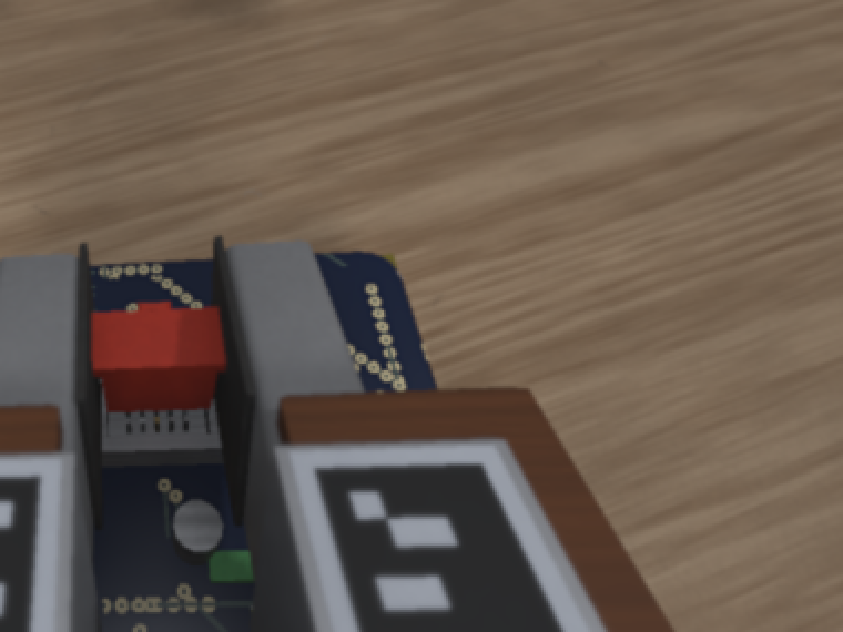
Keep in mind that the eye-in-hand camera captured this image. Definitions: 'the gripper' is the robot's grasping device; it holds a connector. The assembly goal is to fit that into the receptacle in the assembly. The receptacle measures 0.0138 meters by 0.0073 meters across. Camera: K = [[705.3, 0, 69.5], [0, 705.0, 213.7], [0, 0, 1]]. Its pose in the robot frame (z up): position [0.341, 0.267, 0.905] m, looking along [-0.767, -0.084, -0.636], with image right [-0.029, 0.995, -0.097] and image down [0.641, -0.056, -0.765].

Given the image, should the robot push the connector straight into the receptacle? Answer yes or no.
Yes. It's lined up and straight, so slide it straight in.

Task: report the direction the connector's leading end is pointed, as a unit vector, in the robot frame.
[-0.24, 0.00, -0.97]

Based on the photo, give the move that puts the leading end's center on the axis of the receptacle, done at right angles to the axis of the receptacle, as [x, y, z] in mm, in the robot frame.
[0.0, 0.0, 0.0]

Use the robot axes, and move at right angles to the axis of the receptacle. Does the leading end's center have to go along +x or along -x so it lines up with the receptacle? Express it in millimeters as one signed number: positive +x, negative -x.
0
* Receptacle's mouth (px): (156,408)
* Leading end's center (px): (156,387)
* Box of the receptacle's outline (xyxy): [105, 381, 210, 436]
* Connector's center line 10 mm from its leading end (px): (156,354)
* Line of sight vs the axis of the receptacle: 21°
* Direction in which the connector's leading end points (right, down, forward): [0.10, 0.59, 0.80]
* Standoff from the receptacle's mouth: 7 mm
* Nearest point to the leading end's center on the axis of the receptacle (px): (156,387)
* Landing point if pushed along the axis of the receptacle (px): (156,408)
